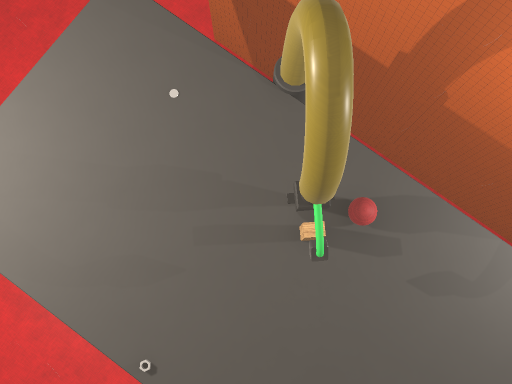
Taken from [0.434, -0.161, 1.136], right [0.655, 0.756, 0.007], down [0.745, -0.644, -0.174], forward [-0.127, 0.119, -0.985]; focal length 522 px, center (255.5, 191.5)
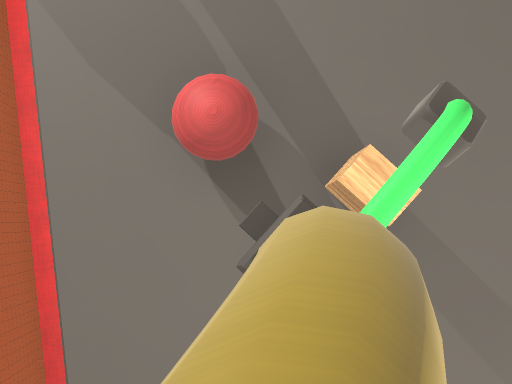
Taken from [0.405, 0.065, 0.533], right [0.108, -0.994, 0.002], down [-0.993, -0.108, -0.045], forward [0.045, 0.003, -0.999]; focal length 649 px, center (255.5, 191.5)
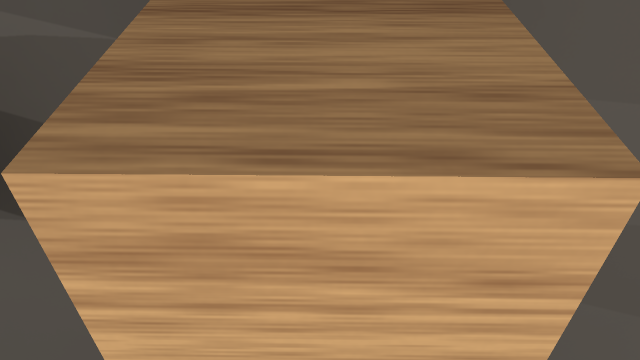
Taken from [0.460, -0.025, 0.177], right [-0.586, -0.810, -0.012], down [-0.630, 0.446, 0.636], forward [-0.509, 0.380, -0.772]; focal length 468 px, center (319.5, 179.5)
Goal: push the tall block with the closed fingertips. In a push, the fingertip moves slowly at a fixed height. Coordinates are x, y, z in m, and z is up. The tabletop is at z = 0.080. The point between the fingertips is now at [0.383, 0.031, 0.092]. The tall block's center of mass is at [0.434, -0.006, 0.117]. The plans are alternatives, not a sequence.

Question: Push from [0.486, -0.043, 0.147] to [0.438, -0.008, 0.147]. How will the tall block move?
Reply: It starts to tip over.

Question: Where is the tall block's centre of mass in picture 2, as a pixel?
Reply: [368, 188]

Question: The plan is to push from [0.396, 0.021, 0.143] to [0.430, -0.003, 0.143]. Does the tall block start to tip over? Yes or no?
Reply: Yes
